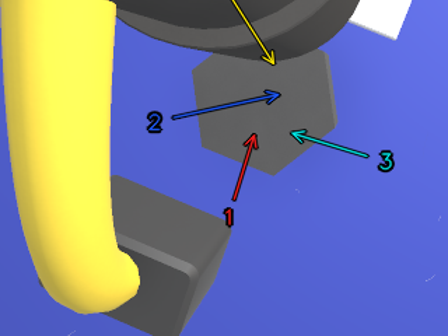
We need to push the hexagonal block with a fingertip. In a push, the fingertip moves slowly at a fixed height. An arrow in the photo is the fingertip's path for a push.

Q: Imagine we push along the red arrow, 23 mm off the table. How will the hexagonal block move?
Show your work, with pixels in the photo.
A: The push goes from [234, 199] to [254, 135].
In the photo, it goes mostly up.
The center of mass is at [269, 97].
The push's line passes through the center of mass.
Pushing up, through the center of mass, slides it with almost no turn.
Answer: It slides along with almost no turn.
